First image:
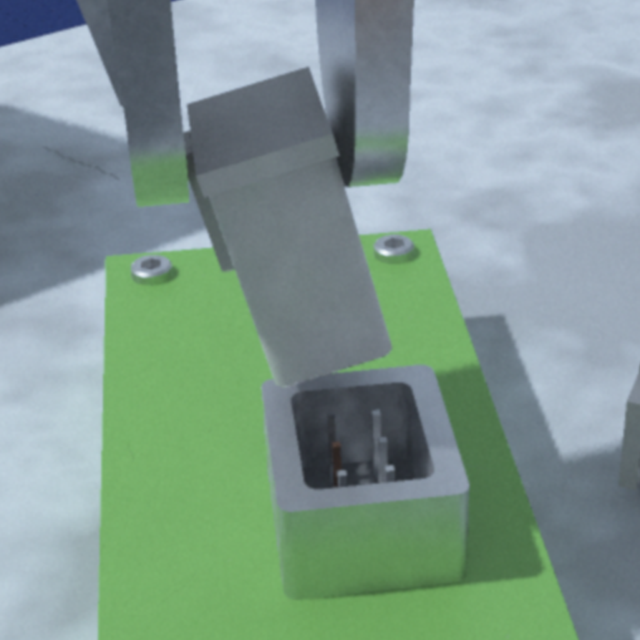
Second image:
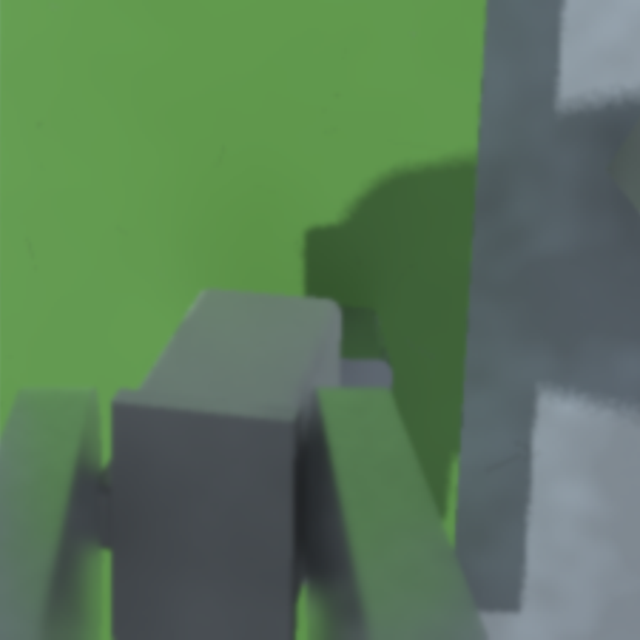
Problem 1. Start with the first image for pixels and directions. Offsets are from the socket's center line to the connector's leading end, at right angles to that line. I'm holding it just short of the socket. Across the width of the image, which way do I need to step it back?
To the right.
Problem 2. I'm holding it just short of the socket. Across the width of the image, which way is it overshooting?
To the left.
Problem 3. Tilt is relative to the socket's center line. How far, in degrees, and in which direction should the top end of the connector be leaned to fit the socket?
13° to the right
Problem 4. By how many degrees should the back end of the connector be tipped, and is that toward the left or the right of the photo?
13°, toward the right.
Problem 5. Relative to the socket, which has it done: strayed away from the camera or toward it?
away
